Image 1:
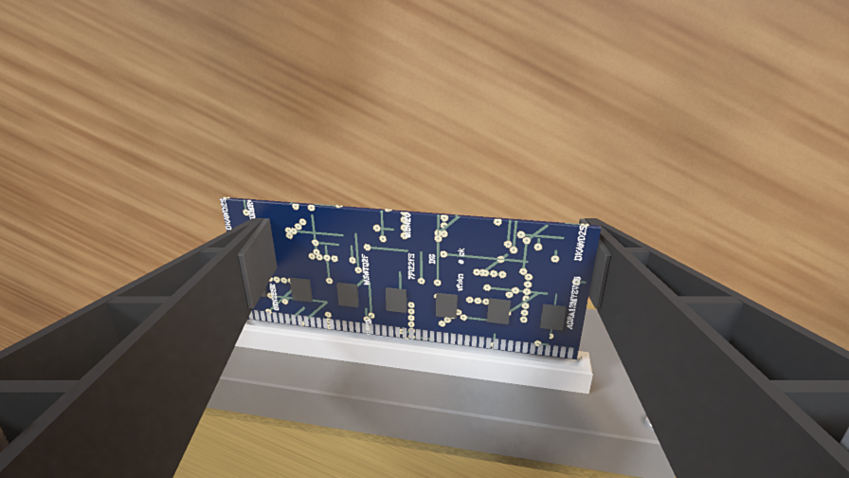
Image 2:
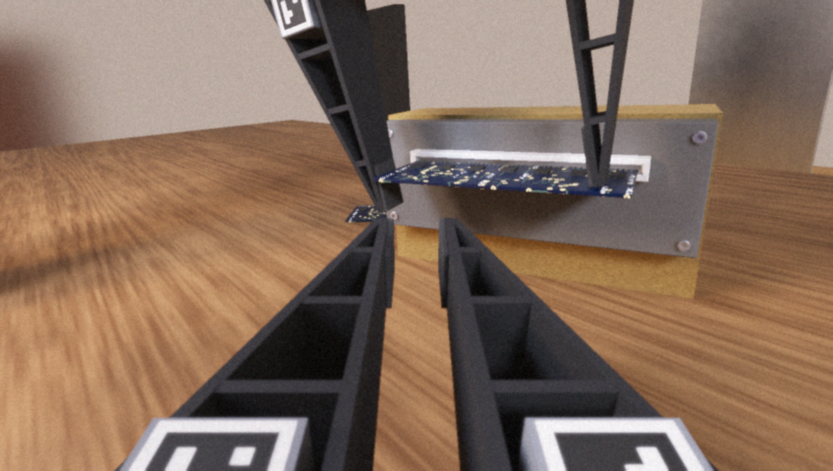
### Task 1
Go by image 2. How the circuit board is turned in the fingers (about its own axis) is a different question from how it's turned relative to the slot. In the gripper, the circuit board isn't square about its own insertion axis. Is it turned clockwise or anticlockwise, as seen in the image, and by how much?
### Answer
clockwise, 11°

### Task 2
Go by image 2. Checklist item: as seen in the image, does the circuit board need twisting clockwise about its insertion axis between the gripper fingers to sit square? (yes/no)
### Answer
No
